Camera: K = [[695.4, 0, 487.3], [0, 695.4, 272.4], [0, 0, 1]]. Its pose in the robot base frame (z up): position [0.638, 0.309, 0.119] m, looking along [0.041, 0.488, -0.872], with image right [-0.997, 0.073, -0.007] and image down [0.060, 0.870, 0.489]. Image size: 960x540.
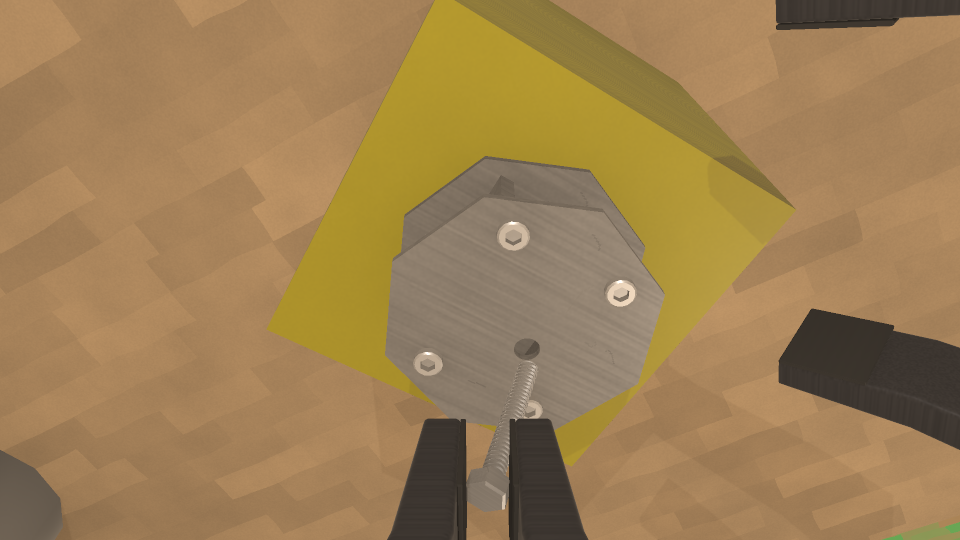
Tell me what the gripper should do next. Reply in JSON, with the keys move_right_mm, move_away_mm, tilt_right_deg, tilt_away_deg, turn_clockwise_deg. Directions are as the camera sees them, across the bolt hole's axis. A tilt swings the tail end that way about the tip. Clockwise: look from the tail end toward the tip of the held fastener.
{"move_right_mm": 0.0, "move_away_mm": 0.6, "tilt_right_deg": 15, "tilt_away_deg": -3, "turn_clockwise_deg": 0}

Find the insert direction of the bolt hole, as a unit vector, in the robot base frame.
[0.00, 0.00, -1.00]

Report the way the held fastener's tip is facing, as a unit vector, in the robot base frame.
[-0.26, -0.06, -0.96]
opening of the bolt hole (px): (526, 349)
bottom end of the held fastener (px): (528, 367)
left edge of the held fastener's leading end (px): (518, 366)
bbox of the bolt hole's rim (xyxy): [513, 338, 540, 359]
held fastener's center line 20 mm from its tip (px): (502, 446)
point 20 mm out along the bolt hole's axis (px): (532, 418)
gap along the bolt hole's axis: 6.7 mm
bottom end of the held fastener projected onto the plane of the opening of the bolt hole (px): (526, 346)
